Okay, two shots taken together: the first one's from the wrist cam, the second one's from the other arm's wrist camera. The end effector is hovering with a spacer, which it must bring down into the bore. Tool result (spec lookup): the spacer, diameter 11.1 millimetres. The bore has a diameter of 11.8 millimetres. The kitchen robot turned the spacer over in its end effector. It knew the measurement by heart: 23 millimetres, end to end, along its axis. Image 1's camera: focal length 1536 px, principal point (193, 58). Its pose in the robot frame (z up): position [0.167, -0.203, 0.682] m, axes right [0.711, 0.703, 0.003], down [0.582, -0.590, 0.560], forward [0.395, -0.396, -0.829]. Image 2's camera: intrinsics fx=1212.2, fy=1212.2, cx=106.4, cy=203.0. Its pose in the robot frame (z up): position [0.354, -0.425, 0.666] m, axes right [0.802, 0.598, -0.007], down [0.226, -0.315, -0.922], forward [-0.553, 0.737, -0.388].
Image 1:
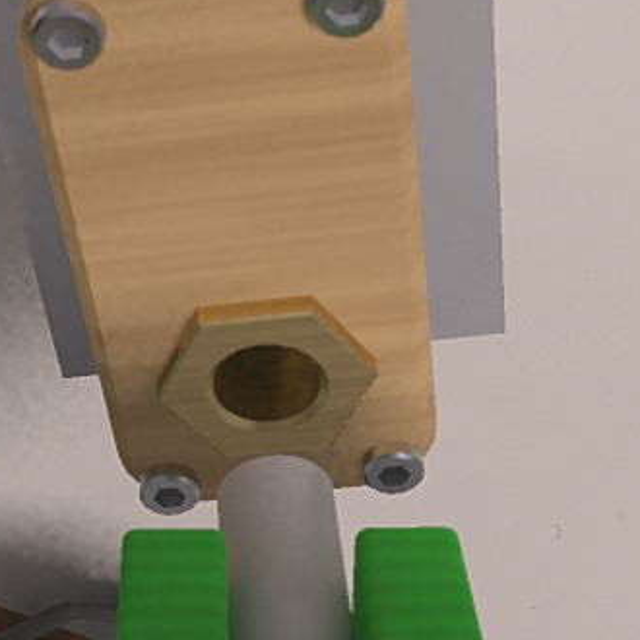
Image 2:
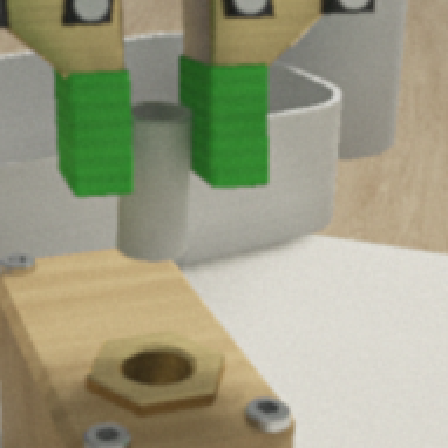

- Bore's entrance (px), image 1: (267, 388)
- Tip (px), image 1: (274, 495)
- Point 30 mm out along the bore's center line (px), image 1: (281, 633)
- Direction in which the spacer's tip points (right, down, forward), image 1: [-0.04, -0.56, 0.83]
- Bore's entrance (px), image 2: (156, 364)
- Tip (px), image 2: (150, 247)
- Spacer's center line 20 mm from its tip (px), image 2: (156, 128)
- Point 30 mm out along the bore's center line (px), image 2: (158, 192)
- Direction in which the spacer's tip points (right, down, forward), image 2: [-0.03, 0.92, 0.39]
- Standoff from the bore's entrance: 18.5 mm
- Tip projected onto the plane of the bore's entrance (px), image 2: (150, 348)
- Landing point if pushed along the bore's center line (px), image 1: (266, 354)
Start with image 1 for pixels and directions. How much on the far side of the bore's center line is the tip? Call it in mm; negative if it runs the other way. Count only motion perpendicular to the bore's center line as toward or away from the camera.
-5.1
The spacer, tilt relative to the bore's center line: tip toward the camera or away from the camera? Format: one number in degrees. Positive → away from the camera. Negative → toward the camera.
0
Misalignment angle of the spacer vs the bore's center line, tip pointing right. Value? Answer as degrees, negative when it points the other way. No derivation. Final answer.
-2
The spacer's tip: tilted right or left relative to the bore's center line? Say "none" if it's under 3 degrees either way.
none
